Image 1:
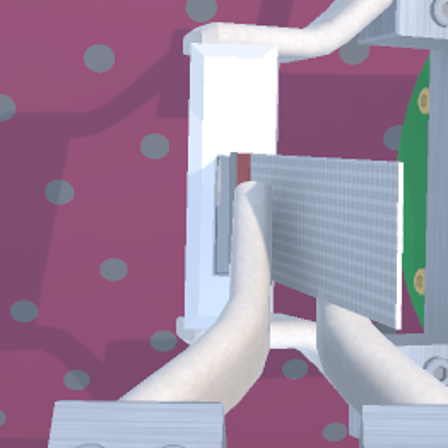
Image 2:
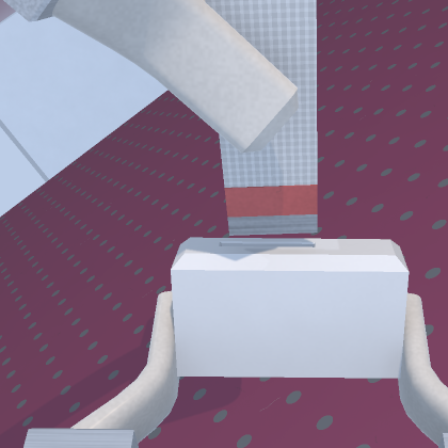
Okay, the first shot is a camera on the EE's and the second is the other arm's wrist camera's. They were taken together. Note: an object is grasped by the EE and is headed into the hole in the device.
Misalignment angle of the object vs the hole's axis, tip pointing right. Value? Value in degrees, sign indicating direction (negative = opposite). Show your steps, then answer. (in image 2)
Tip at [273, 232]
30 mm back along its center line: [264, 73]
If it were straight, that would be at [273, 55]
The difference has a component of 8.6 px left
At about 6.46 px/mm, that's 8.6 / 6.46 = 1.3 mm
Its rear end leans asin(1.3 / 30) = 2° that way, so its tip points right
Answer: +2

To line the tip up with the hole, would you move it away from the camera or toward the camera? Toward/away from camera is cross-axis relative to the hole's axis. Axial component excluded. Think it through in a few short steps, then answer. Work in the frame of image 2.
Tip at [273, 232], hole at [267, 244]
Gap along the axis ≈ 2.7 mm
Pushed straight in, it lands at [273, 246]
Its miss has a component of 2.8 px toward the camera
Scale that way ≈ 1.96 px/mm
Offset = 2.8 / 1.96 = 1.4 mm
Answer: away

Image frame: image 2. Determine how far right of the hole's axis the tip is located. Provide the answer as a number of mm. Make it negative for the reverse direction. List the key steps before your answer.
Tip at [273, 232], hole at [267, 244]
Gap along the axis ≈ 2.7 mm
Pushed straight in, it lands at [273, 246]
Its miss has a component of 6.1 px right
Scale that way ≈ 5.58 px/mm
Offset = 6.1 / 5.58 = 1.1 mm
Answer: +1.1

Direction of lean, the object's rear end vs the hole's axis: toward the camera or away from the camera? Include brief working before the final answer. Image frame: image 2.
If it were straight, the object would be seen about 71° from end-on
It's seen about 52° from end-on
Its rear end leans 71 - 52 = 19° toward the camera, so its tip points away from the camera
Answer: toward
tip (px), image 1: [231, 208]
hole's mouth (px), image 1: [222, 215]
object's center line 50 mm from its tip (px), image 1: [362, 237]
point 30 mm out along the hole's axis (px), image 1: [208, 221]
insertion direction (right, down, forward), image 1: [0.03, 0.00, 1.00]
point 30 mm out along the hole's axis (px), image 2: [266, 71]
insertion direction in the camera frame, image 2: [-0.01, 0.91, 0.42]
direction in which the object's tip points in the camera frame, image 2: [0.03, 0.73, 0.68]
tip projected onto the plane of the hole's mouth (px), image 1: [232, 207]
